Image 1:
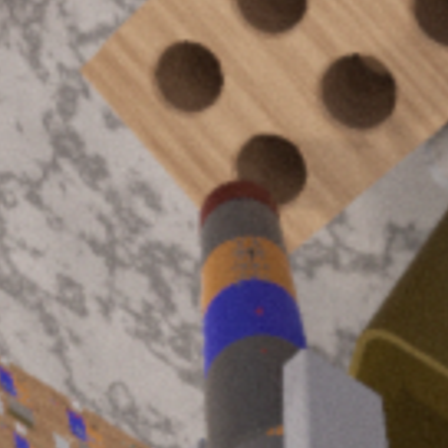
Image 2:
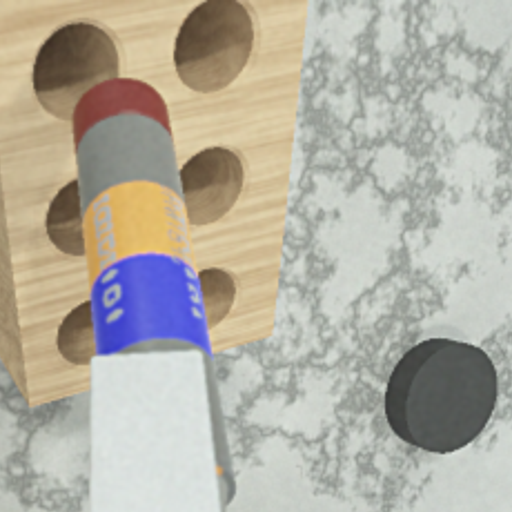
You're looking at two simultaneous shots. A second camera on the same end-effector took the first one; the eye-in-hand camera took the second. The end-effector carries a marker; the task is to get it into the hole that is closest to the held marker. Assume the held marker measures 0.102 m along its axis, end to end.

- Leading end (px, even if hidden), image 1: (238, 214)
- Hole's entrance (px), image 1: (269, 171)
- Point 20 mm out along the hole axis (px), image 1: (240, 203)
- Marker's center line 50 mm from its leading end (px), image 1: (256, 357)
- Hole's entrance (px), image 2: (78, 75)
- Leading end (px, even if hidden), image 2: (119, 117)
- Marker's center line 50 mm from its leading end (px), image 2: (151, 339)
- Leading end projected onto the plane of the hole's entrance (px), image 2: (71, 72)
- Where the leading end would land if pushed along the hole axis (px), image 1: (271, 178)

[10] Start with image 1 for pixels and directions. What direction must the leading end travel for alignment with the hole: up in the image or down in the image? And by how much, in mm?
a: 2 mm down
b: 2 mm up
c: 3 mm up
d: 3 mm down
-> b

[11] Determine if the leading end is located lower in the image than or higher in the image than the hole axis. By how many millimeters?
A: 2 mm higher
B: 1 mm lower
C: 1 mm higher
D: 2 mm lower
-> D

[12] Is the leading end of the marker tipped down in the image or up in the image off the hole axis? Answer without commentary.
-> Up

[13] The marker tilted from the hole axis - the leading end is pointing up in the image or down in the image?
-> Up

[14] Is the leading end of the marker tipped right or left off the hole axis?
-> Left

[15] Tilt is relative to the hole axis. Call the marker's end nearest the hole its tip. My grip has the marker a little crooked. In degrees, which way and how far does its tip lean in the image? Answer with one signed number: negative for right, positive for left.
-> 23°
